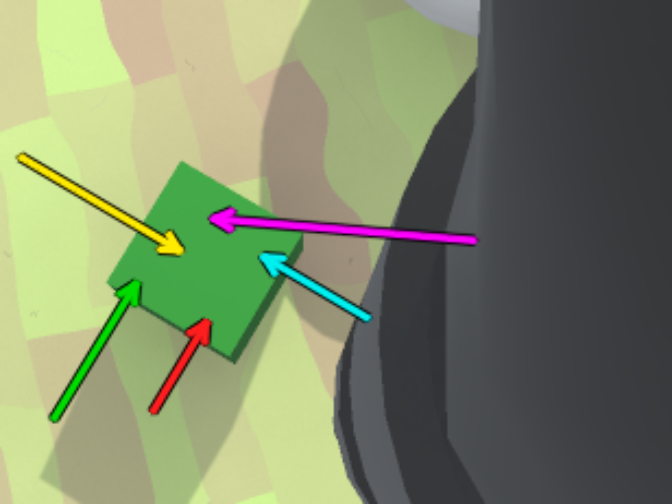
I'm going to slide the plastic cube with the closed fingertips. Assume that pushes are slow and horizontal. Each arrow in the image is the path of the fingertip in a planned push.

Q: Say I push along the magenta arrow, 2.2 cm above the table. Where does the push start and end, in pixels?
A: From (473, 240) to (213, 218)

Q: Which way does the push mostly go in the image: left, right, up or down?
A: left

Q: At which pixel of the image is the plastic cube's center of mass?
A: (208, 265)

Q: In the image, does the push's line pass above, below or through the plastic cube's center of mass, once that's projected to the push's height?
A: Above it

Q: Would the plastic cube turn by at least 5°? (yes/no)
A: yes
